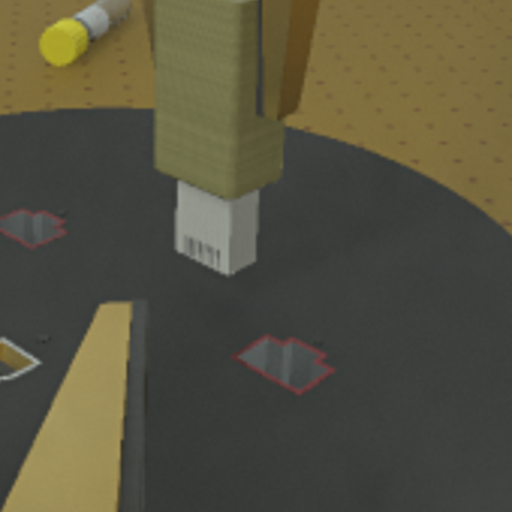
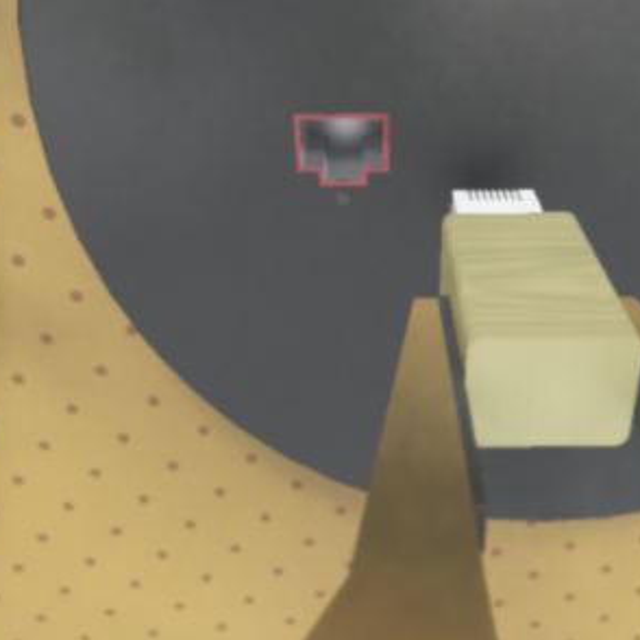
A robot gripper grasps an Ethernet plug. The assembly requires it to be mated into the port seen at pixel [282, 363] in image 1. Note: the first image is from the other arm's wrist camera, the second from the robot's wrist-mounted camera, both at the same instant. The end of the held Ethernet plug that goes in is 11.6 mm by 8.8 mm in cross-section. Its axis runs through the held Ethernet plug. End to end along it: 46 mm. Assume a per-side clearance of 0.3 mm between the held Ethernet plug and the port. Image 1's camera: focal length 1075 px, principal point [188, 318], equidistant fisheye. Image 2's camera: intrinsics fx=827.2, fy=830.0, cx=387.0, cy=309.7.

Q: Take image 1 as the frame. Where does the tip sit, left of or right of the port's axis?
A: Left
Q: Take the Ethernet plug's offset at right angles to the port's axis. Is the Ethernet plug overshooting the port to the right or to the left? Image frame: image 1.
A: left
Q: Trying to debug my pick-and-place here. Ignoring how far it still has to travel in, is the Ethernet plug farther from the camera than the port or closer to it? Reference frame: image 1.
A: Farther
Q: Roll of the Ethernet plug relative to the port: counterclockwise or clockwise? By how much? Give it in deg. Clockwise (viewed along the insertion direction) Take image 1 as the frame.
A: 0 deg
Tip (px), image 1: [215, 257]
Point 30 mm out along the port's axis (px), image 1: [295, 185]
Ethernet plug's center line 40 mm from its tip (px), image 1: [222, 23]
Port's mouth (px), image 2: [342, 143]
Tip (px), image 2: [491, 211]
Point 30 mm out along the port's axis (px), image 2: [333, 225]
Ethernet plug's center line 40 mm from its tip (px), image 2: [539, 360]
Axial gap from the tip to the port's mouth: 6 mm
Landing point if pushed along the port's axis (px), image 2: [485, 194]
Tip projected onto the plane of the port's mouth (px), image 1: [214, 290]
